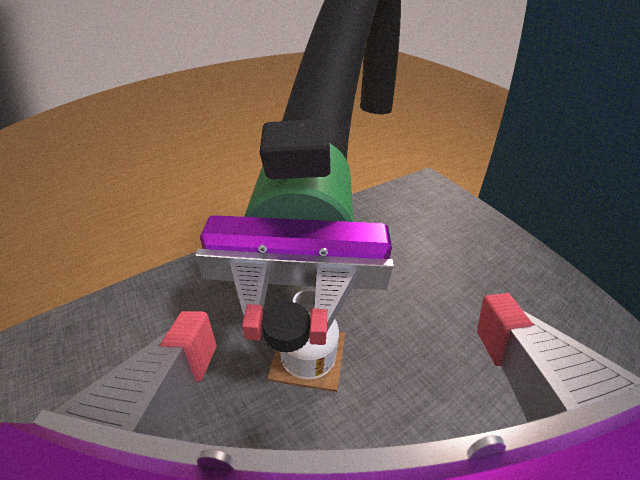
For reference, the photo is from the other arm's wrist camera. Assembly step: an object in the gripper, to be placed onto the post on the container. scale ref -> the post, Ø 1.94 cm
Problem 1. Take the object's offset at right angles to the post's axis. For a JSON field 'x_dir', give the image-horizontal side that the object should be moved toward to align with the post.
right

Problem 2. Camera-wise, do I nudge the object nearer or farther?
farther
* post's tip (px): x=309, y=301
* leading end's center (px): x=286, y=332
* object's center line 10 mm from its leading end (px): x=286, y=321
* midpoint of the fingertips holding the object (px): x=284, y=336
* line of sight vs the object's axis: 34°
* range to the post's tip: 19.8 cm
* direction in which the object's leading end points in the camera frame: [-0.03, 0.76, 0.65]

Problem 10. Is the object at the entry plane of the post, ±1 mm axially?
yes
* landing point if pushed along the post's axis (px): x=286, y=333
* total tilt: 0°
